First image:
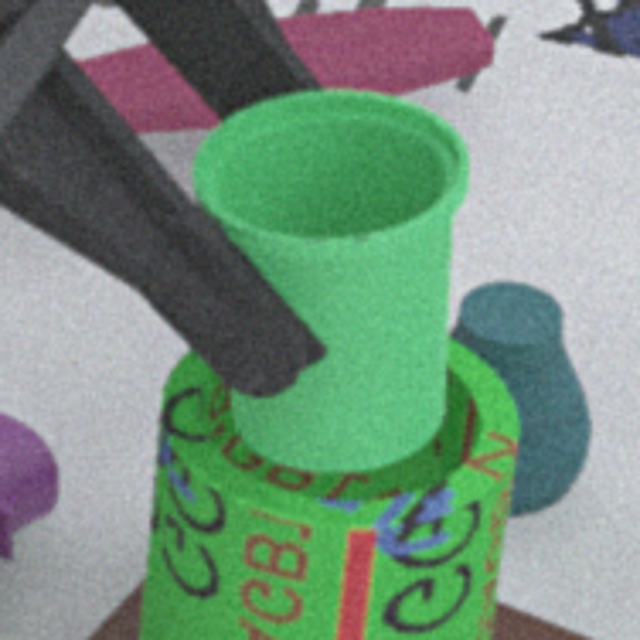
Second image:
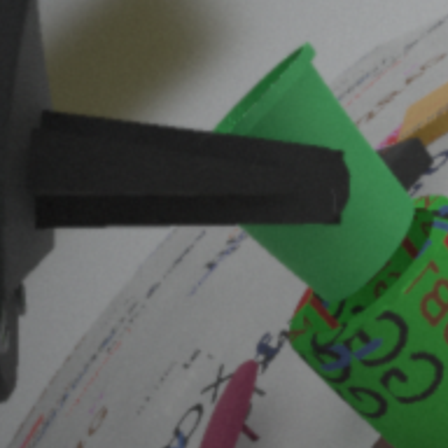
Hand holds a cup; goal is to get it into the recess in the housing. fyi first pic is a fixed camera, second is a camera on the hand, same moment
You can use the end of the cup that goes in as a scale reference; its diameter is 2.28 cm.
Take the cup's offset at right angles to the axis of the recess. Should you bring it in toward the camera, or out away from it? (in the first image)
Out away from it
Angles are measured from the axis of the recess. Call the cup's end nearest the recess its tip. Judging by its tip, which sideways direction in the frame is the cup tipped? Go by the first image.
Right
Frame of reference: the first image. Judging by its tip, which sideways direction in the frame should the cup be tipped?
Left
